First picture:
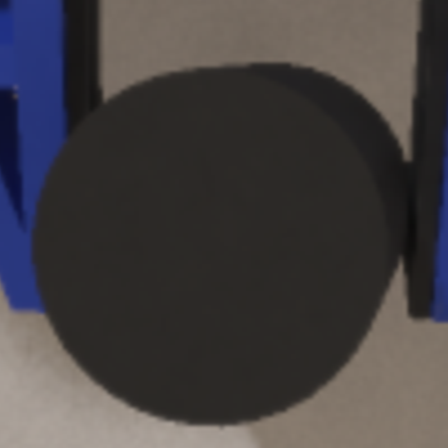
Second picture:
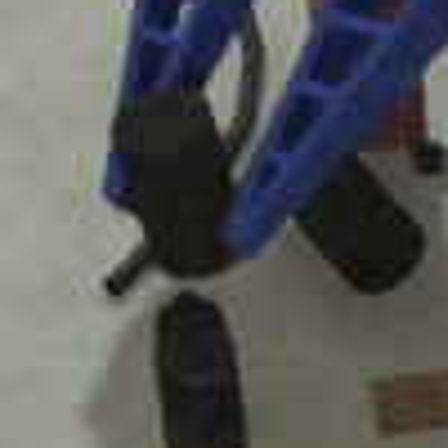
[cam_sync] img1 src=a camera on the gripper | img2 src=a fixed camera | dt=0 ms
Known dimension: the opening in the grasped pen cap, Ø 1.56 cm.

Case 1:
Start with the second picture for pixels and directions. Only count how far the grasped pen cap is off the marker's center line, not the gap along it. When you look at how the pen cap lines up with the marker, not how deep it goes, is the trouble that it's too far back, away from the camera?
Yes

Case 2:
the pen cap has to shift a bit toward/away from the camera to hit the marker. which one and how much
toward, 0.7 mm

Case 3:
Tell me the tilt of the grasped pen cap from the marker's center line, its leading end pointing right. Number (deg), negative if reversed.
8.0

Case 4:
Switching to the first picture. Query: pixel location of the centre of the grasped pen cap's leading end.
(273,203)

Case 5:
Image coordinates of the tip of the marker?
(230,245)

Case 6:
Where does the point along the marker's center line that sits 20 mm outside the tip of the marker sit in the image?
(226,254)

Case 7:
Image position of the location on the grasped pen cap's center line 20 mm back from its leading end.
(234,230)

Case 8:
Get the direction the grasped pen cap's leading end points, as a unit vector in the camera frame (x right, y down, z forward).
[0.13, -0.13, 0.98]

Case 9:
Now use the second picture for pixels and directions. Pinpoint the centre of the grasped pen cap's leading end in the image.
(202,245)

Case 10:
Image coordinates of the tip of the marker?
(185,297)

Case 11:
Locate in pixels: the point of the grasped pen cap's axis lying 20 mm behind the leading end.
(175,166)

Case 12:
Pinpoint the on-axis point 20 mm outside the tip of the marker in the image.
(174,218)

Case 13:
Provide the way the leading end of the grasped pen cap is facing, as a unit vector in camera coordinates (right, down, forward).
[0.21, 0.71, 0.67]

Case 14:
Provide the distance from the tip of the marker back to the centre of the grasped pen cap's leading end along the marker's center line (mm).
11.9 mm

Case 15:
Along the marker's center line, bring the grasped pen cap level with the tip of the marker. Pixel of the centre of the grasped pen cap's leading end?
(208,292)

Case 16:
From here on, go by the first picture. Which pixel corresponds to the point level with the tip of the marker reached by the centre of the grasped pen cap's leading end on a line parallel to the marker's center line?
(271,202)

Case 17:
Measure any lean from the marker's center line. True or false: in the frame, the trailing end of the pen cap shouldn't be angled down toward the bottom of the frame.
True

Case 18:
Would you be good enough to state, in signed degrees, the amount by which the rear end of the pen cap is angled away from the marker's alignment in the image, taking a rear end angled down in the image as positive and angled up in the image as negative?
+4.2°

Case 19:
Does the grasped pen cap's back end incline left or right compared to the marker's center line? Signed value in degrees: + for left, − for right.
6.9

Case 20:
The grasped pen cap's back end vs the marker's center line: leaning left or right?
left
